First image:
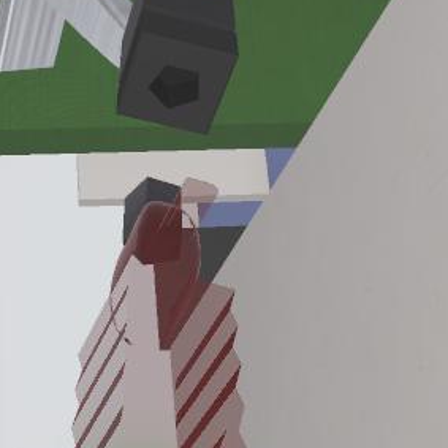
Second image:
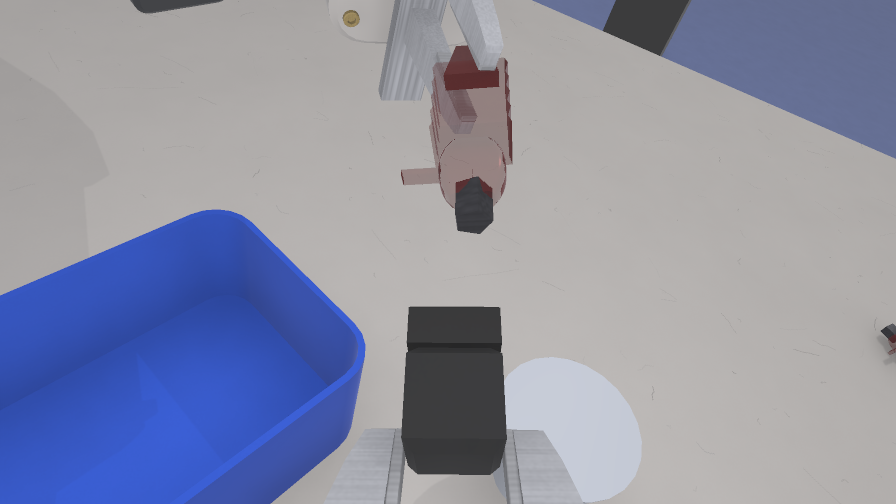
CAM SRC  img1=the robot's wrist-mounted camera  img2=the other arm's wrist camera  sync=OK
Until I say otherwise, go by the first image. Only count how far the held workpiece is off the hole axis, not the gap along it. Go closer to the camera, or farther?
Closer.
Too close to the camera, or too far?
Too far.
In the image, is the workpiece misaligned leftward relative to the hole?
Yes
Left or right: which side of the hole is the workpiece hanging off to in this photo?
left
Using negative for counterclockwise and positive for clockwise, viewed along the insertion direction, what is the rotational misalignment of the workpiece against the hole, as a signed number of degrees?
+5°
